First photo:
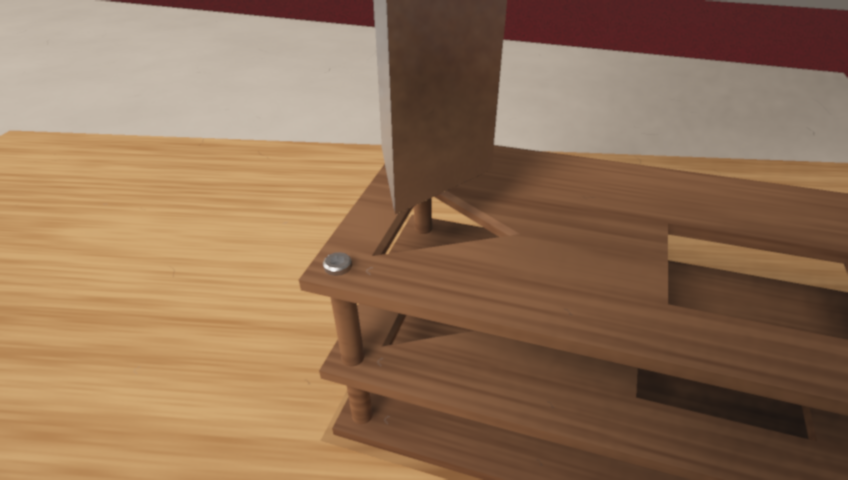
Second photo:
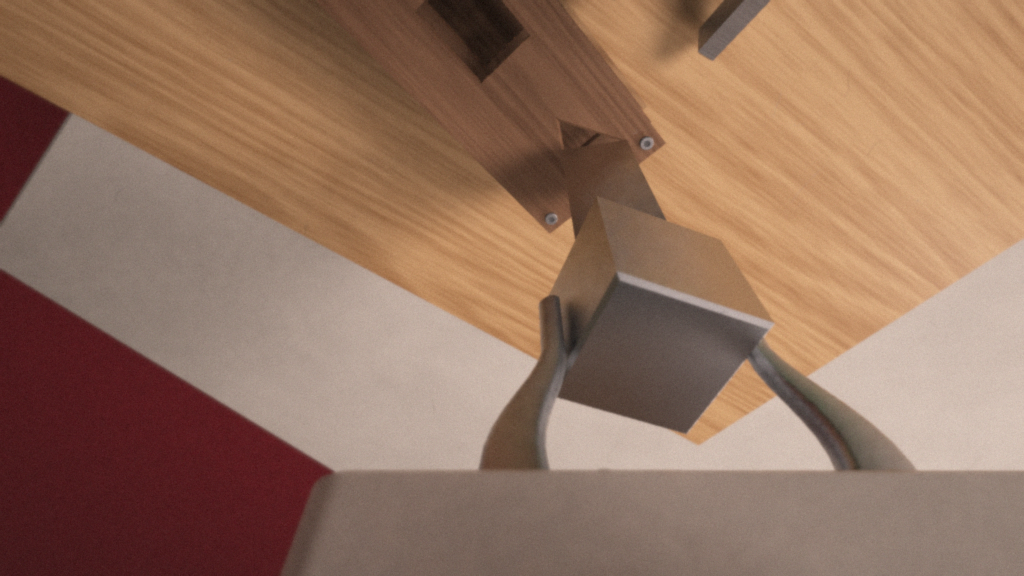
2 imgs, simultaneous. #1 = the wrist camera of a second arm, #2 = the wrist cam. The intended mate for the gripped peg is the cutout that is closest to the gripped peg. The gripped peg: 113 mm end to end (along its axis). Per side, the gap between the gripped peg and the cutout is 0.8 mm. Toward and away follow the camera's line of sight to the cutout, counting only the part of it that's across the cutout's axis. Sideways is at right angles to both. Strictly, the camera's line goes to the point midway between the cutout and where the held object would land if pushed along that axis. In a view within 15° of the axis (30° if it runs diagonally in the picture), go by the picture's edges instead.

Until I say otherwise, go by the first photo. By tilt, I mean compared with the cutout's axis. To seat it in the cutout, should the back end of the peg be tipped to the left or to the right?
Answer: left
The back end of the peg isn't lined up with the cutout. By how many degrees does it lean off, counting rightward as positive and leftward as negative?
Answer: +2°
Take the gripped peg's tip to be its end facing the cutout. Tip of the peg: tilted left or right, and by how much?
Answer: Left by 2°
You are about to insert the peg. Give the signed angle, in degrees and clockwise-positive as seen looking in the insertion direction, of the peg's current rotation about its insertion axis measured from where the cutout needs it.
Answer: -28°
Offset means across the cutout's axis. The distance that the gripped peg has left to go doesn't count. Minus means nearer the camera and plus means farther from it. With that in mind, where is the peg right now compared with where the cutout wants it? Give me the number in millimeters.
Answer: -1.0 mm
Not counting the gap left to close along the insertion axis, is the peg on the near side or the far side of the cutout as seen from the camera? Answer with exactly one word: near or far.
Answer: near
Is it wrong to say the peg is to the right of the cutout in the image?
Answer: Yes
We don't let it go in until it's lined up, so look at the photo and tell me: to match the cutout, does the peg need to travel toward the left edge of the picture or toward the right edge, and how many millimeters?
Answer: Toward the right edge, 2.8 mm
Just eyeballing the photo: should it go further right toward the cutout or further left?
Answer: It should go further right.
